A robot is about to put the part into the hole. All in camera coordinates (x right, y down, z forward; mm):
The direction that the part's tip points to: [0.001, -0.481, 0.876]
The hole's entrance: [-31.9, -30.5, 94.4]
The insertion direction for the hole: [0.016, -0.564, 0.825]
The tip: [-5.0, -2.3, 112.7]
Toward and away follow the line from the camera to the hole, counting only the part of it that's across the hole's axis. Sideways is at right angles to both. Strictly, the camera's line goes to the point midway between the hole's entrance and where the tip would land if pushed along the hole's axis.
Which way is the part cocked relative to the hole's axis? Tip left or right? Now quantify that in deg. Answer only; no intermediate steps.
right, 1°

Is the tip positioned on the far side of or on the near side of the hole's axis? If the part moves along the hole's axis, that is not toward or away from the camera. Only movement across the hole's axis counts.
far side

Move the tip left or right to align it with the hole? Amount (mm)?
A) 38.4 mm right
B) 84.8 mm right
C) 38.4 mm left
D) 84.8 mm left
C

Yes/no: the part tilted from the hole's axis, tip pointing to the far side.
yes
